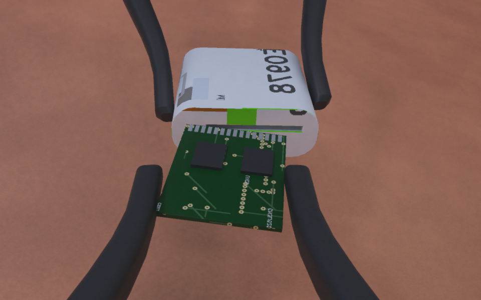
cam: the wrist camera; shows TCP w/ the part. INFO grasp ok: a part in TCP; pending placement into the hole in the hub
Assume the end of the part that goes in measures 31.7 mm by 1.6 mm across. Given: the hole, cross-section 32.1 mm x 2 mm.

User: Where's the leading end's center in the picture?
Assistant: (236, 131)
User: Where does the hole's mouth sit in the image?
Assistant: (254, 128)
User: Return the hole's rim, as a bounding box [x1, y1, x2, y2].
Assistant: [206, 124, 302, 131]
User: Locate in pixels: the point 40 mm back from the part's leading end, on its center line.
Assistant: (218, 222)
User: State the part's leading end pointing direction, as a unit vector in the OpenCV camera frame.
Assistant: [0.10, -0.59, 0.80]
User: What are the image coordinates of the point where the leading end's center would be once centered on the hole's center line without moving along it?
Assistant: (255, 139)
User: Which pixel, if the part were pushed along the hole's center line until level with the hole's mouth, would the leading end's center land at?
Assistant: (235, 120)
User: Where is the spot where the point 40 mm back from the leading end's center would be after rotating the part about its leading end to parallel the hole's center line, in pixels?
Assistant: (239, 222)
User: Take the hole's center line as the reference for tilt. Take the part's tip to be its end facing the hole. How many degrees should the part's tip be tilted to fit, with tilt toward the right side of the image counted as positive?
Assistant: -8°
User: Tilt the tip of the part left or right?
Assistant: Left
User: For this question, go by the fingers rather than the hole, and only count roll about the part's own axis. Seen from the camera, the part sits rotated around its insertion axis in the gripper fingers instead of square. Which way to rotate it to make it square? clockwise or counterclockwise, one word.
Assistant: counterclockwise
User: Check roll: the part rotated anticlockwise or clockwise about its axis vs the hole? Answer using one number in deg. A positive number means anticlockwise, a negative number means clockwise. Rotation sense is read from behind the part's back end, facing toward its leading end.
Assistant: -2
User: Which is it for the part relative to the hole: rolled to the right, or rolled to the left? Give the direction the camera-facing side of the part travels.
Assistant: right
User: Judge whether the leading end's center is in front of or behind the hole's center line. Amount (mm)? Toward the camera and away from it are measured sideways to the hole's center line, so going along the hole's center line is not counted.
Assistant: in front, 3.8 mm
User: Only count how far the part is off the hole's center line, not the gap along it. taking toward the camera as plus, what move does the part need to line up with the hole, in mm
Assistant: -3.8 mm
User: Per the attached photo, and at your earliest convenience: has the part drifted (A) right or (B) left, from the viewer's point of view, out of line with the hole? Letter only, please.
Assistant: B
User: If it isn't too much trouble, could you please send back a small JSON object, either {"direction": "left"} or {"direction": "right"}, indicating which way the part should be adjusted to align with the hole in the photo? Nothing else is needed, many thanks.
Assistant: {"direction": "right"}
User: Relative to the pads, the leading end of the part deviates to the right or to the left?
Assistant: right
